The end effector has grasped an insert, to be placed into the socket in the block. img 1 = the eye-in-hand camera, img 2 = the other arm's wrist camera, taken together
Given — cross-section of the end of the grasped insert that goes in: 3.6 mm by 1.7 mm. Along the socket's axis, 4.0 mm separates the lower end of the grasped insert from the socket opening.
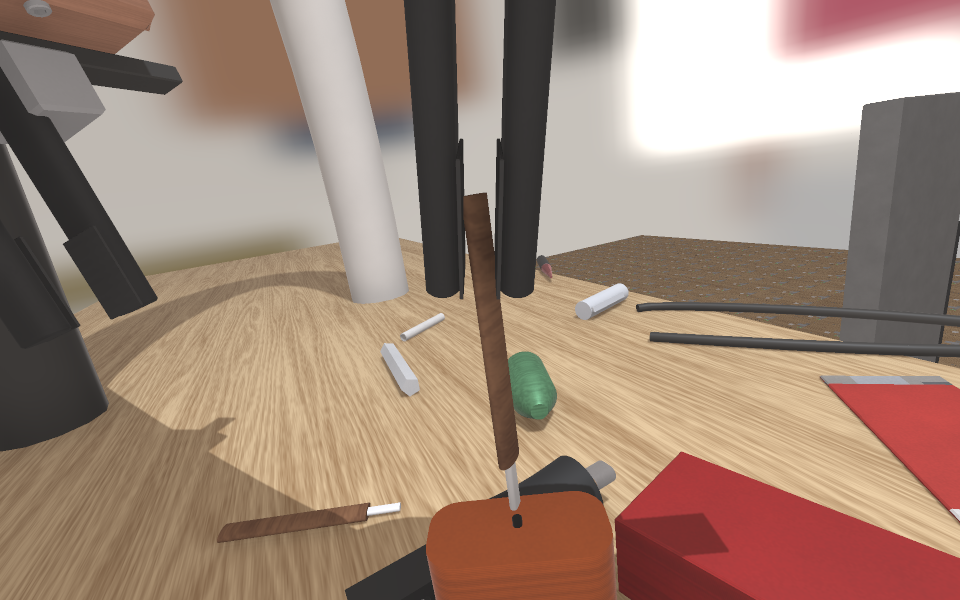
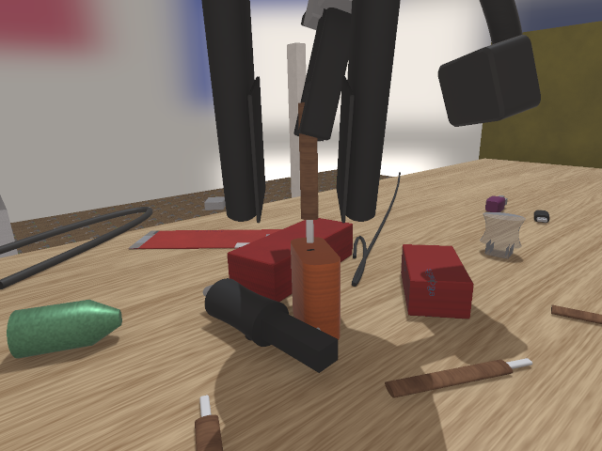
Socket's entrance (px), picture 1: (517, 520)
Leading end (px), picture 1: (515, 504)
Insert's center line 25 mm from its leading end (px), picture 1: (501, 402)
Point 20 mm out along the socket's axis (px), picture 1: (506, 441)
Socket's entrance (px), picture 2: (310, 249)
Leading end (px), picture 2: (310, 242)
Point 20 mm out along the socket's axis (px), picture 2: (310, 211)
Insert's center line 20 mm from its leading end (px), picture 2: (309, 203)
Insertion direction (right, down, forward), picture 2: [0.02, 0.96, 0.29]
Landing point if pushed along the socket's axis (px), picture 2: (310, 249)
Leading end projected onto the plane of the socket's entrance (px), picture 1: (517, 519)

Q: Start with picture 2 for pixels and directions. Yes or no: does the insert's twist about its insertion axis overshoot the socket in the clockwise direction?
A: Yes

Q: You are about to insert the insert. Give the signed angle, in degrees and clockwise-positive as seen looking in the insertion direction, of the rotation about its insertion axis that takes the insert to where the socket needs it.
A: -21°

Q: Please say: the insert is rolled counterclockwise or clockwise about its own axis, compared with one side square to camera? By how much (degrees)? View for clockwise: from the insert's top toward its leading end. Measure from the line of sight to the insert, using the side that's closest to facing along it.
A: Can't tell exactly from this view: somewhere between 53° clockwise and 11° counterclockwise. A closer look or another angle would help.

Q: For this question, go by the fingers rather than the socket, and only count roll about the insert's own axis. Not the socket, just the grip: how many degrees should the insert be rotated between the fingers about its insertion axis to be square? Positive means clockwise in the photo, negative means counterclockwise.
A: -22°

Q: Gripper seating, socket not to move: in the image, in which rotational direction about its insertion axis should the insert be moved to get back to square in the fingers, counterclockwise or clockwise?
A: Counterclockwise

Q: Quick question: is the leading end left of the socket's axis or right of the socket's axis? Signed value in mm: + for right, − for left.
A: -0.3

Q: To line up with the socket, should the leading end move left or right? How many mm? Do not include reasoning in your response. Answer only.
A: 0.3 mm right
